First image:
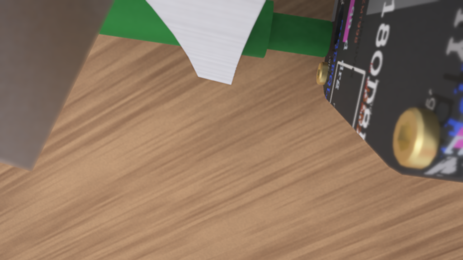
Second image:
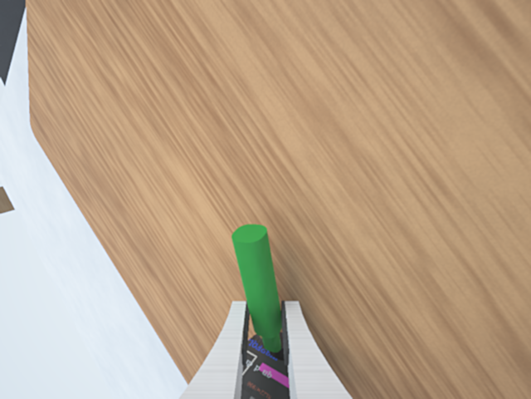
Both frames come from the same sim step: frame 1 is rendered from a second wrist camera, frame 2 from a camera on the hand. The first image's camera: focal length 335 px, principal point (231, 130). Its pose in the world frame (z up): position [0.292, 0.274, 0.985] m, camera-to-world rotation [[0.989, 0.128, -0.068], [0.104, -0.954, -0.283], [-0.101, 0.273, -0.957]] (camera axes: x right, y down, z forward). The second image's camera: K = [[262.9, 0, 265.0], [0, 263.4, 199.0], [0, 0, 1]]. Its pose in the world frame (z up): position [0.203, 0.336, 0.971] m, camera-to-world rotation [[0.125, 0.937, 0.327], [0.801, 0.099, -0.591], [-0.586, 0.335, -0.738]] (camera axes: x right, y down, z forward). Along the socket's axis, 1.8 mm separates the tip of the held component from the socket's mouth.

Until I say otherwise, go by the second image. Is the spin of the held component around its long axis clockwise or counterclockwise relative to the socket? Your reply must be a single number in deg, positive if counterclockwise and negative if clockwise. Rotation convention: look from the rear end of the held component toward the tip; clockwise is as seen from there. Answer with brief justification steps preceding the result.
Across its tip, its midline runs from (265, 344) to (280, 348)
Matched to the socket, that would run from (265, 342) to (279, 350)
So it's rolled about 12° counterclockwise
So: +12

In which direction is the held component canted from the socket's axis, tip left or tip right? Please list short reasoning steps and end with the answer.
Tip at (272, 346)
50 mm back along its center line: (254, 259)
If it were straight, that would be at (258, 251)
The difference has a component of 4.3 px left
At about 2.57 px/mm, that's 4.3 / 2.57 = 1.7 mm
Its rear end leans asin(1.7 / 50) = 2° that way, so its tip points right
So: right

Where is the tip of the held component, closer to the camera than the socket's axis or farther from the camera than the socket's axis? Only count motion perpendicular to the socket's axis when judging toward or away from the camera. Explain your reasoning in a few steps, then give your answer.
The second image: tip at (272, 346), socket at (279, 352)
The first image: tip at (327, 39), socket at (338, 24)
Let g be the gap along the axis, d the offset away from the second image's camera, and s the offset to the right in the second image
s ≈ -2.5 mm
In the second image it looks 2.9 mm out along the axis: 0.65 g + 0.76 d + 0.01 s = 2.9
In the first image it looks 1.7 mm out along the axis: 0.98 g + 0.14 d + 0.13 s = 1.7
Solving: g = 1.7 mm, d = 2.4 mm
So: farther

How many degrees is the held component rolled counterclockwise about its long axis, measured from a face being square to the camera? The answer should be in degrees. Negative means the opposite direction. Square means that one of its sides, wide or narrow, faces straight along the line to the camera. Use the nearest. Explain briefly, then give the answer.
Across its tip, its midline runs from (265, 344) to (280, 348)
Square to the camera, that would run from (264, 348) to (281, 344)
So it's rolled about 33° clockwise
So: -33

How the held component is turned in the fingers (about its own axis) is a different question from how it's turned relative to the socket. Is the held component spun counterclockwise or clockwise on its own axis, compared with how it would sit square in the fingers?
clockwise

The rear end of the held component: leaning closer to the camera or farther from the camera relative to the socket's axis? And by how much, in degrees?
closer, 6°

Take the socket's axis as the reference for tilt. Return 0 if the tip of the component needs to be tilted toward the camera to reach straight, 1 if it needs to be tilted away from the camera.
0
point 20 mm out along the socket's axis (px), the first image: (251, 15)
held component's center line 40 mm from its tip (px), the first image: (155, 13)
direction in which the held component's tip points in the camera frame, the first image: [0.99, 0.14, 0.03]
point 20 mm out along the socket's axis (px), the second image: (274, 318)
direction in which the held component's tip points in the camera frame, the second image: [0.15, 0.90, 0.42]
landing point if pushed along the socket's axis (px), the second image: (273, 349)
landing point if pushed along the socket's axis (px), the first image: (335, 40)

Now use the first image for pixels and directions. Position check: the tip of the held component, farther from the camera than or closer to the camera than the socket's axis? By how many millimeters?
0.0 mm

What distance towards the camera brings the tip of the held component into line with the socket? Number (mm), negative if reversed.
0.0

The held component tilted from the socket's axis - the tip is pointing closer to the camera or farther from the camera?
farther

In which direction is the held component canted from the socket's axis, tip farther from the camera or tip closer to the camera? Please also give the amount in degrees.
farther, 5°
